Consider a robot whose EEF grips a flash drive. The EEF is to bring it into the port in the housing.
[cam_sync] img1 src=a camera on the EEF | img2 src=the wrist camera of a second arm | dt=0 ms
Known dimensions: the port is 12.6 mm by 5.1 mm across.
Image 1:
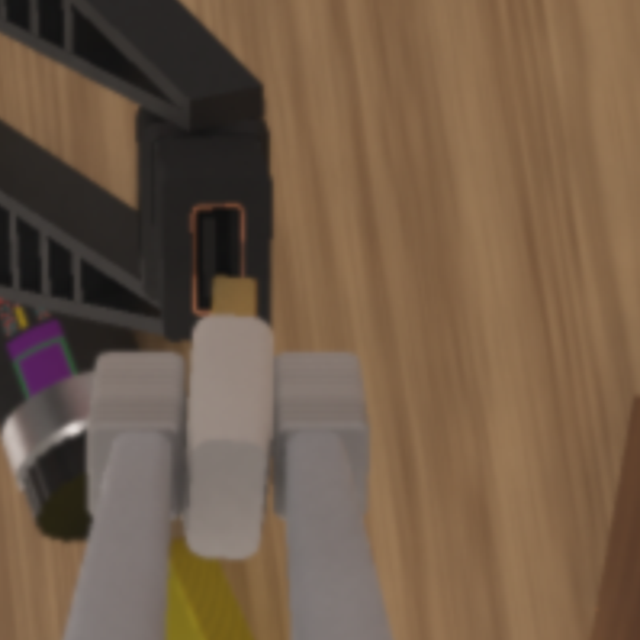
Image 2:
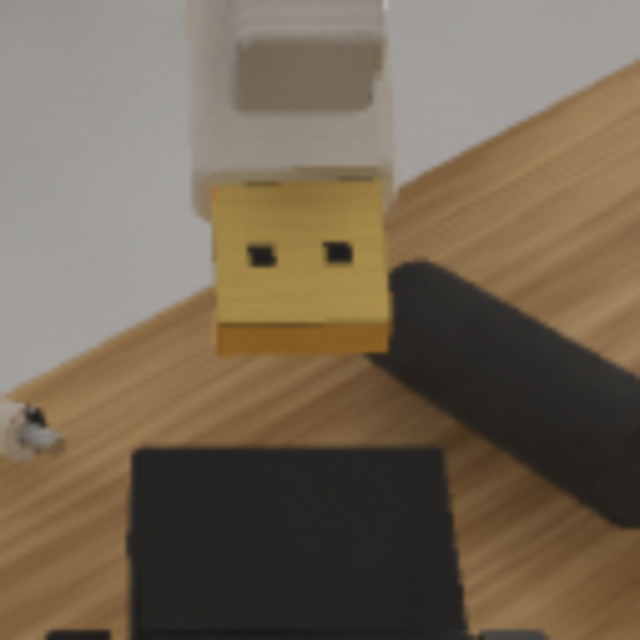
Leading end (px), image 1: (231, 327)
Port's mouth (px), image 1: (217, 259)
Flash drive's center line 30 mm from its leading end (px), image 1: (227, 467)
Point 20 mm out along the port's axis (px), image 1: (237, 335)
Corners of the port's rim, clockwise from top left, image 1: (194, 208), (240, 206), (240, 310), (195, 312)
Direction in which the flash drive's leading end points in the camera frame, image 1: [0.01, -0.45, 0.89]
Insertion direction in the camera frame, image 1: [-0.10, -0.44, 0.89]
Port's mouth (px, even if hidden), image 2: (280, 497)
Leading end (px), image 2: (302, 341)
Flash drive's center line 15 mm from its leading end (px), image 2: (292, 162)
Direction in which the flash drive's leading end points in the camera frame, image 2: [-0.01, 0.88, -0.48]
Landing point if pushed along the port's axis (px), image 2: (316, 498)
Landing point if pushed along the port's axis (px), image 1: (219, 279)
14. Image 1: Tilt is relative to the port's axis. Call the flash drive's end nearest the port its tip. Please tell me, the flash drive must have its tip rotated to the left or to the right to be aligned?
To the left.
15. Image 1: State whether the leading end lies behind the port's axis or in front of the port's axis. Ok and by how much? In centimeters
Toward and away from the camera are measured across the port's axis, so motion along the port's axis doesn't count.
Behind, 0.24 cm
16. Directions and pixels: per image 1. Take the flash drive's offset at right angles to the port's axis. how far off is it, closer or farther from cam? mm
farther, 2.4 mm
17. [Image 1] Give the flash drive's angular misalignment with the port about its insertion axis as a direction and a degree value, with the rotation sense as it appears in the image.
clockwise 4 deg
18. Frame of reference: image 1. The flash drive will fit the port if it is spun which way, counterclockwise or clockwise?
counterclockwise
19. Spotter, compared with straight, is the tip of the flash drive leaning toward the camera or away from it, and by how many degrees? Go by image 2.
Away from the camera, 7°
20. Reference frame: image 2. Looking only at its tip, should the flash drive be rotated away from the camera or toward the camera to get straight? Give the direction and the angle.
Toward the camera, 7°
